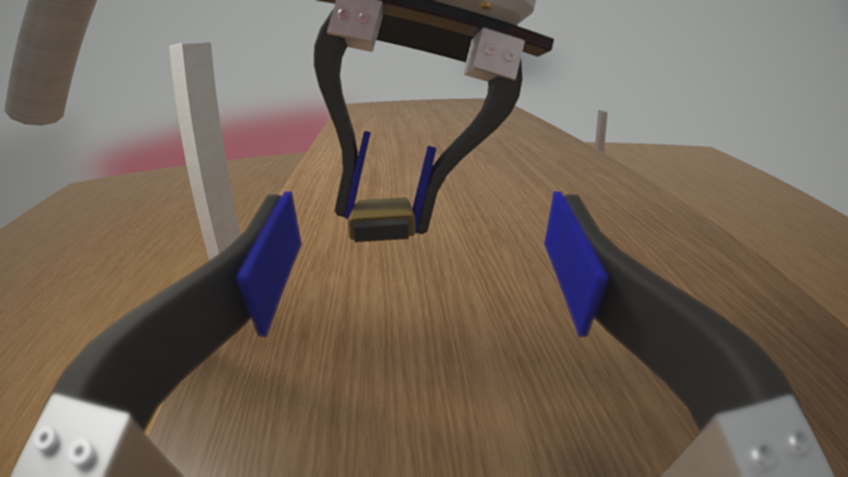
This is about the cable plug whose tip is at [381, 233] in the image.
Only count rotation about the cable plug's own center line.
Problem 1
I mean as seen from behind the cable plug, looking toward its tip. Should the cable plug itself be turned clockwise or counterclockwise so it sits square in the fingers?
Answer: counterclockwise
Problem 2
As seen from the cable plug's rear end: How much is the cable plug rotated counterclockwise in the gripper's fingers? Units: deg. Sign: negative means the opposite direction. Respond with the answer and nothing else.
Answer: -16
